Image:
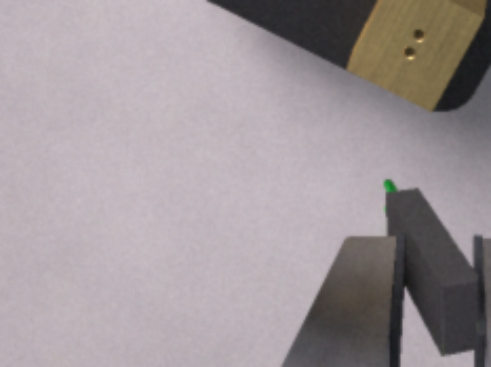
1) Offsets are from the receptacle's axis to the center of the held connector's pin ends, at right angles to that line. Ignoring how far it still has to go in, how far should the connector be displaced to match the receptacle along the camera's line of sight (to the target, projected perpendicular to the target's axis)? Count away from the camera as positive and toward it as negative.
-9 mm

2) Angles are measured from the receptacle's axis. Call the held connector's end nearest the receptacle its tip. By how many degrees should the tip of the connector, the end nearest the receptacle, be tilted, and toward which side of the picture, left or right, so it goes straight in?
18° to the right

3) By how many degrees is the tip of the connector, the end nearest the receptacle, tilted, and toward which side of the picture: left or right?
18° to the left

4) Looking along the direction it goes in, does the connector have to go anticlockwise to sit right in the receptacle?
No

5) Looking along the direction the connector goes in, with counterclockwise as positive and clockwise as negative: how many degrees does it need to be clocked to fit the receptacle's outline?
-26°

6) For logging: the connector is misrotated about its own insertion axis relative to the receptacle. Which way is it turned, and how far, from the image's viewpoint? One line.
counterclockwise 26 degrees

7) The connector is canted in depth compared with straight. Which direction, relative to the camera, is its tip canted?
Away from the camera
